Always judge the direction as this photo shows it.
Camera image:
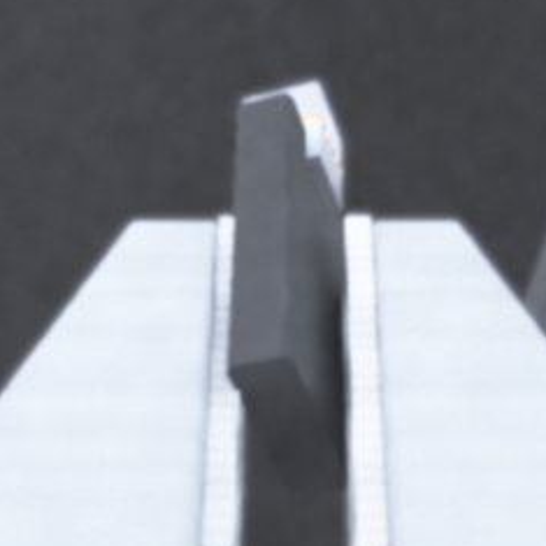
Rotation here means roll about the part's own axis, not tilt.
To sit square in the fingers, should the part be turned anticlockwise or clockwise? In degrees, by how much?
17 degrees clockwise
